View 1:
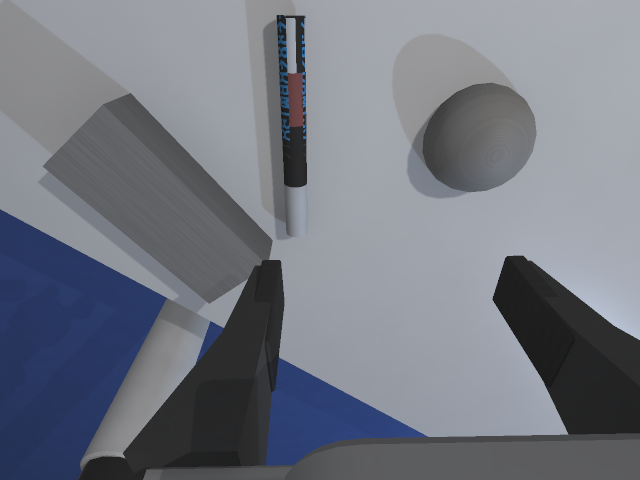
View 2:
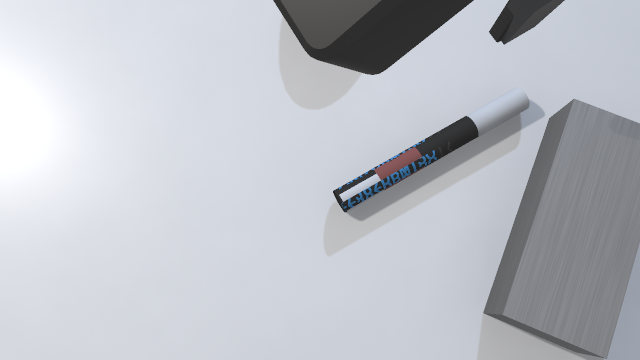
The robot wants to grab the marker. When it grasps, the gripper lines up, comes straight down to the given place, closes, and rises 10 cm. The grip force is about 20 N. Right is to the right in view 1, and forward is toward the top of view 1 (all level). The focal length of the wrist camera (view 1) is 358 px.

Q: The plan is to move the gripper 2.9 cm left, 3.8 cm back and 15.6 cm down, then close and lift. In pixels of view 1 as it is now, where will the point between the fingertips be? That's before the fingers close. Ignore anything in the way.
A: (305, 185)

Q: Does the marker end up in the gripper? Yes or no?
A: Yes

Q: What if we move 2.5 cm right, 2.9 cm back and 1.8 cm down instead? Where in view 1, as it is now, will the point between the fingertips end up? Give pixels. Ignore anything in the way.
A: (441, 312)

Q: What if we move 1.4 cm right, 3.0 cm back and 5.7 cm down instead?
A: (391, 253)

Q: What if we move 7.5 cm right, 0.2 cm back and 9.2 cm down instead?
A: (504, 169)
